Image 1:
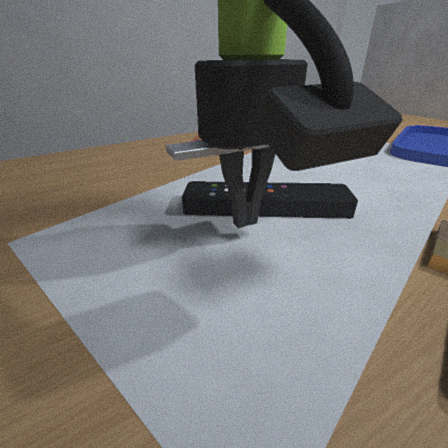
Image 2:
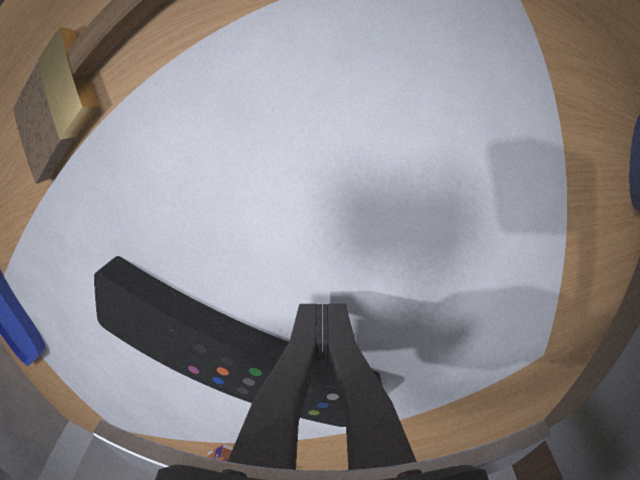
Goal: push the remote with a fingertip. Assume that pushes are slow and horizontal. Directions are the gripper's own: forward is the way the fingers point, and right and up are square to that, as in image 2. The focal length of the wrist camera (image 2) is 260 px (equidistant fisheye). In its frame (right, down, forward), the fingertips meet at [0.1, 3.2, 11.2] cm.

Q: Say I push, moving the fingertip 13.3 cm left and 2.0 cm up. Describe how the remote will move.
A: It slides along with almost no turn.

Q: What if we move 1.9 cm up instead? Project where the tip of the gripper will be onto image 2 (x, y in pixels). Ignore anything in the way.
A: [322, 277]
